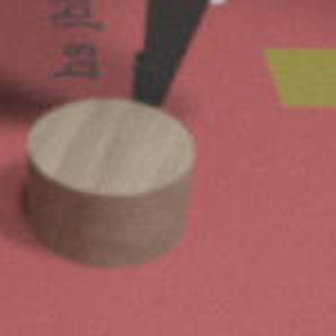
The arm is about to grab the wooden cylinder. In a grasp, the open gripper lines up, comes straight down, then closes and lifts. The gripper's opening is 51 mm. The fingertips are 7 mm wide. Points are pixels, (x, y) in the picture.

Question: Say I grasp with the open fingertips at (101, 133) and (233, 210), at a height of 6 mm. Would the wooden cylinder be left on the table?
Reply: Yes.
